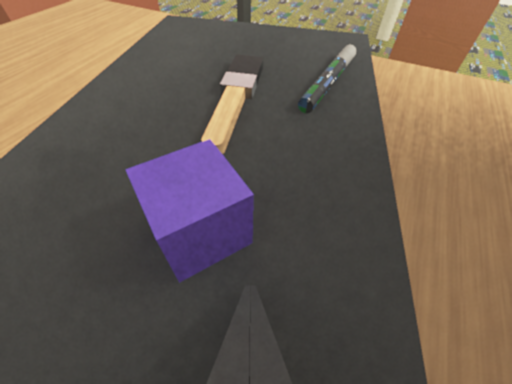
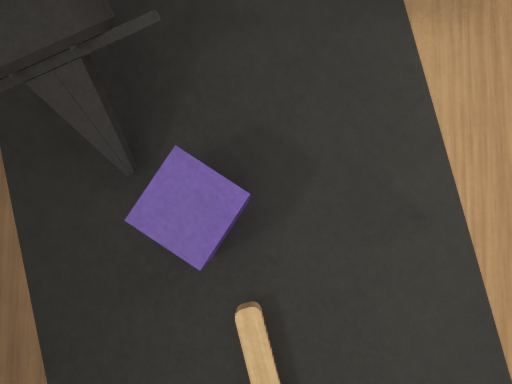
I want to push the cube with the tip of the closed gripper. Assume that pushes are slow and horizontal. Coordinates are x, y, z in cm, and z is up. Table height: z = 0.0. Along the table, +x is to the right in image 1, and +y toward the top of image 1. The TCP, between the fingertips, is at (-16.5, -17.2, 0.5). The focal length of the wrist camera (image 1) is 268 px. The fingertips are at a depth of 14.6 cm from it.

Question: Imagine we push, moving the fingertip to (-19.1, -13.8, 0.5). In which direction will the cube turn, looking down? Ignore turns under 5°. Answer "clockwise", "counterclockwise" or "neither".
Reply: neither

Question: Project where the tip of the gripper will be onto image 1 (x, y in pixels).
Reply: (209, 240)

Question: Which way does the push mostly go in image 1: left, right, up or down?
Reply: up

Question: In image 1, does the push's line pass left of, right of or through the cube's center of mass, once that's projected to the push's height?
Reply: Through it

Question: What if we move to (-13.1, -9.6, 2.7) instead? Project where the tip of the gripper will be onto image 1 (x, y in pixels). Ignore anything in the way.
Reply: (302, 168)
